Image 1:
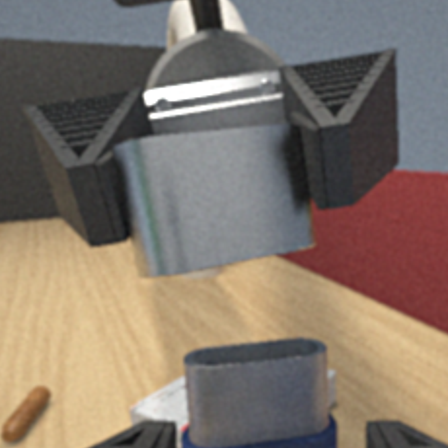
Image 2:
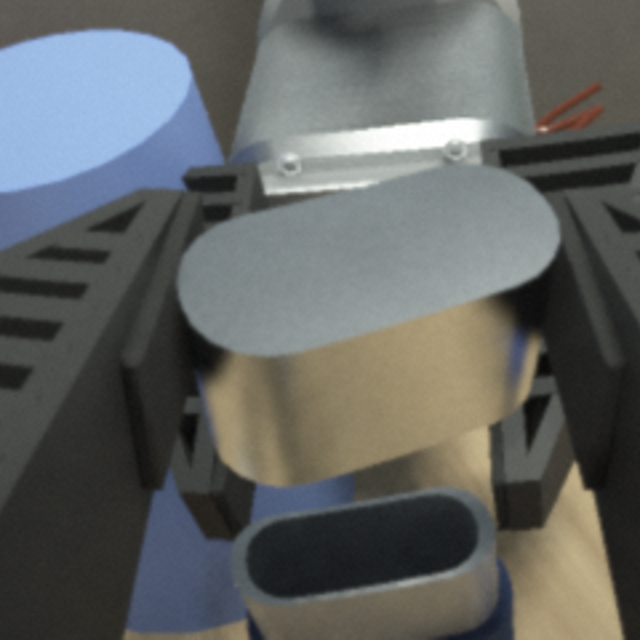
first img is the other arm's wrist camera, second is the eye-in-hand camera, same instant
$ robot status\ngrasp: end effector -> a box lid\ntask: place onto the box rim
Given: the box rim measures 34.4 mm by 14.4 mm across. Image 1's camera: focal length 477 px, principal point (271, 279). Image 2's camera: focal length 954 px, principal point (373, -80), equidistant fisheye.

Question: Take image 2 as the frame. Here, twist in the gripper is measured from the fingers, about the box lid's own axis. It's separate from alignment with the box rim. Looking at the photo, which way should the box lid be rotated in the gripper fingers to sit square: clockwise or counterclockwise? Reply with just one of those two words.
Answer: clockwise
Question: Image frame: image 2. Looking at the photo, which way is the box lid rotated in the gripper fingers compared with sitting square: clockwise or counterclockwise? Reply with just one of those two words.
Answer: counterclockwise
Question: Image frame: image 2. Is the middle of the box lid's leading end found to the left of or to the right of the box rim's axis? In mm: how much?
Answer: Right, 5.6 mm
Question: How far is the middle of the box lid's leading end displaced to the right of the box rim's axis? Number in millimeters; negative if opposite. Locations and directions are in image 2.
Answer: +5.6
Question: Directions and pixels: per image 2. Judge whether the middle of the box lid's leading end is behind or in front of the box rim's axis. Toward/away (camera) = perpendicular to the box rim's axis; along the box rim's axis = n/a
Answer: Behind
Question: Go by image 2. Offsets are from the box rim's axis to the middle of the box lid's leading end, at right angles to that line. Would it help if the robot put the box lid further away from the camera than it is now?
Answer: No
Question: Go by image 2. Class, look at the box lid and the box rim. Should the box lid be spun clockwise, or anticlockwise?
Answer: clockwise
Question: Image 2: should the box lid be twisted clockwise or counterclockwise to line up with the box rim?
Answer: clockwise
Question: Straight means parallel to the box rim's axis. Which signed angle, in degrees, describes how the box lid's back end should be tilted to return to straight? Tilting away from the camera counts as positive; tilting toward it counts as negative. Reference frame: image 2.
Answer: +4°
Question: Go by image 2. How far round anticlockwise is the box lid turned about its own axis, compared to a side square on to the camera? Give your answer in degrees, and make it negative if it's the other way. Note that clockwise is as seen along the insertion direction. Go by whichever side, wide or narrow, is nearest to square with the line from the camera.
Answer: +21
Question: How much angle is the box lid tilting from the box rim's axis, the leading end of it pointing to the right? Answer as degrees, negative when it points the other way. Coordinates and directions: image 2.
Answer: -6
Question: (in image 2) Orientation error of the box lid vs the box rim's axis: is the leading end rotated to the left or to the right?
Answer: Left
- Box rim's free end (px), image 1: (256, 351)
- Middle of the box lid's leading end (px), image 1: (231, 259)
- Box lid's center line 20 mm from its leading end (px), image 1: (214, 163)
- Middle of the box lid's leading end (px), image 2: (373, 393)
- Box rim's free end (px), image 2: (361, 546)
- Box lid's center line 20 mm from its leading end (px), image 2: (373, 284)
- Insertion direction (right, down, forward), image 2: [0.11, 0.91, 0.41]
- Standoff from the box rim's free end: 23.9 mm
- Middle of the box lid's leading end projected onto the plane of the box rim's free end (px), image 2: (393, 495)
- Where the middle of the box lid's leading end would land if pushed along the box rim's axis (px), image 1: (237, 364)
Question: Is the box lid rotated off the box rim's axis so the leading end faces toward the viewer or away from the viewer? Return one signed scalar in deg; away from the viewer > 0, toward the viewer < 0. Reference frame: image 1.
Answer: -3
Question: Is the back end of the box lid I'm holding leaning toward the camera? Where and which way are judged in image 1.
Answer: No.
